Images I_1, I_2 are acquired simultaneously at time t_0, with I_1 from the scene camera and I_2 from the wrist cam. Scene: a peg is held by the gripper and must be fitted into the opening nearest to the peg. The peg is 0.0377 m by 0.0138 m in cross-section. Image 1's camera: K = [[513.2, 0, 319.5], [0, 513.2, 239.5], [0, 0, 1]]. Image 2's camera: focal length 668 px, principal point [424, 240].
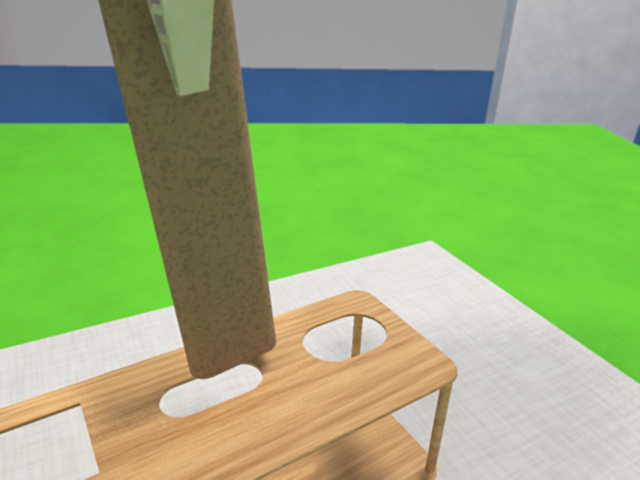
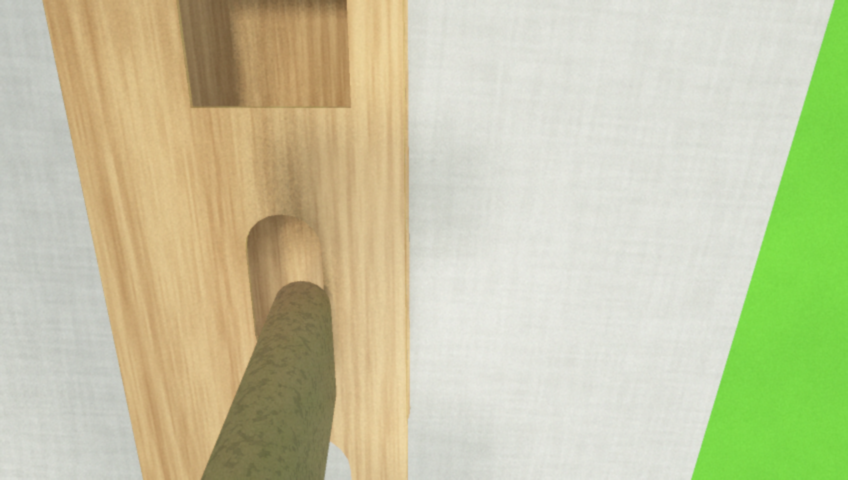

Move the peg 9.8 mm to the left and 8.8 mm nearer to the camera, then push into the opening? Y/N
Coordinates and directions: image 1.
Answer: No. Swing the peg's rear end 5.0° to the right, pivoting on its tip. Then make that move, and slide it straight in.
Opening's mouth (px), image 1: [212, 387]
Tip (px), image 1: [234, 354]
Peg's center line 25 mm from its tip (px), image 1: [225, 305]
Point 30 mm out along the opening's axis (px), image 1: [206, 328]
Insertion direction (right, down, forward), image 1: [-0.03, 0.88, 0.48]
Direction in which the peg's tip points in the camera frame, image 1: [0.06, 0.87, 0.49]
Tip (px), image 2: [305, 351]
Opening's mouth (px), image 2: [287, 293]
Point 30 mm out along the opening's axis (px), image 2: [262, 360]
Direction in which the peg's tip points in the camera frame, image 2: [-0.05, -0.32, 0.95]
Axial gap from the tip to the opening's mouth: 7.9 mm
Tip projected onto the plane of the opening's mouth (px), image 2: [310, 334]
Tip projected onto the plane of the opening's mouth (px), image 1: [235, 369]
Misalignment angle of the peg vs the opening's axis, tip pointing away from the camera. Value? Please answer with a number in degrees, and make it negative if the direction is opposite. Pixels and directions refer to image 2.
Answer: 5.0
